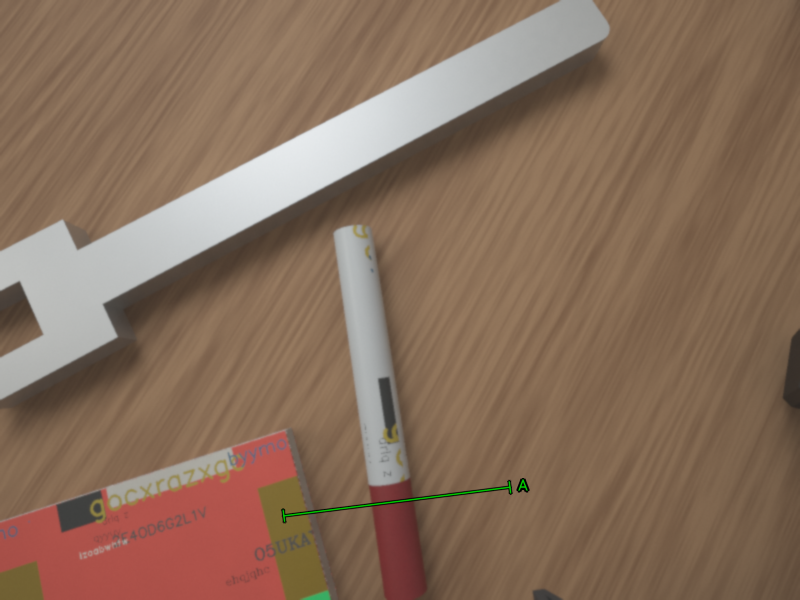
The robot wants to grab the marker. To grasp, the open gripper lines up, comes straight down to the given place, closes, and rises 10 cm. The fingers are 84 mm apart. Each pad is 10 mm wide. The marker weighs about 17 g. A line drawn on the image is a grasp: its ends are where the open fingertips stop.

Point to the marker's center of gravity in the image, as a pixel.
(377, 402)

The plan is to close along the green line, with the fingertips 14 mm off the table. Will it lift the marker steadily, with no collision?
No
